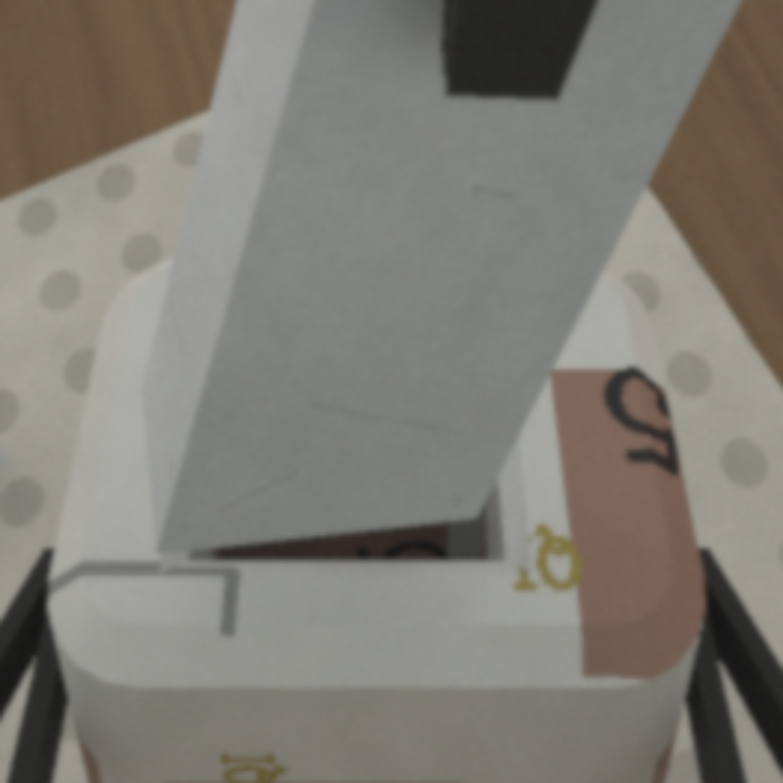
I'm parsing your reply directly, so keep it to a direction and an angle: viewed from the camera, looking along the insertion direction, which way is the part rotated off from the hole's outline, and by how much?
counterclockwise 13.3°
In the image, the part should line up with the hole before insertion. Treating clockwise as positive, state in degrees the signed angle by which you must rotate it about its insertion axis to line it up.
+13.3°
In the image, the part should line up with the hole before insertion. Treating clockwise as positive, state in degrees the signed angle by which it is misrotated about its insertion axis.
-13.3°
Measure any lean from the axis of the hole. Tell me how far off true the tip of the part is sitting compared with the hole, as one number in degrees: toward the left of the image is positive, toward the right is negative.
13.4°
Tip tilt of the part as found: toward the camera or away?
As found, the tip is tilted 2.5° away from the camera.
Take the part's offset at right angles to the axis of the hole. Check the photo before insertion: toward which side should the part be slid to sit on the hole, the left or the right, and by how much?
The right, 2.7 mm
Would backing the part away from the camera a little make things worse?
No
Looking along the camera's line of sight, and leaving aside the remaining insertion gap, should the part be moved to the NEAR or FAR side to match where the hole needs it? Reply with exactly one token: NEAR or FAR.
FAR
